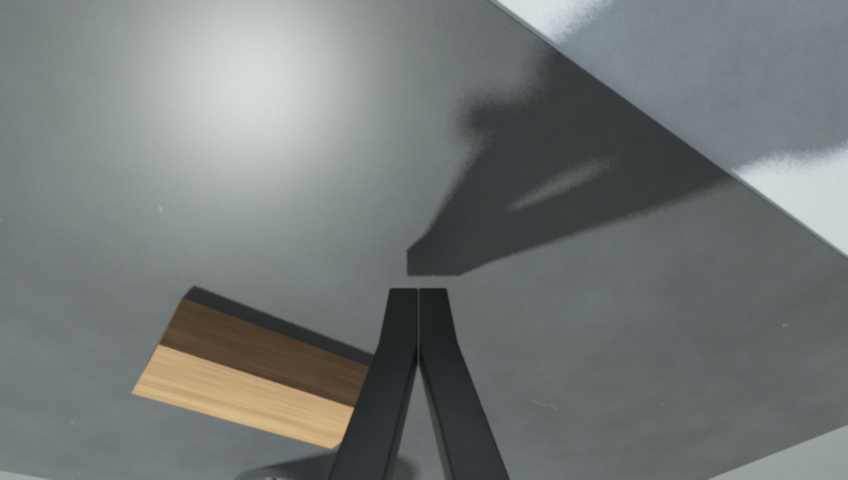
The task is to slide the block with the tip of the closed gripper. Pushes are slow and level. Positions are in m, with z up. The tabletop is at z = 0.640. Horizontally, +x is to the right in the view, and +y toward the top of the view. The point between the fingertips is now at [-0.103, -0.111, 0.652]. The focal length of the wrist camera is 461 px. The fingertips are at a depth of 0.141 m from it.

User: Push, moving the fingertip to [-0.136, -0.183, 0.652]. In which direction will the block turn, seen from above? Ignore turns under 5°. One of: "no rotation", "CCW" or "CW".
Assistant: CW

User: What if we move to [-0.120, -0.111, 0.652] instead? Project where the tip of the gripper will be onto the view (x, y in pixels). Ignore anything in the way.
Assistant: [360, 301]

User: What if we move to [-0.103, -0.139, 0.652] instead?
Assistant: [418, 354]
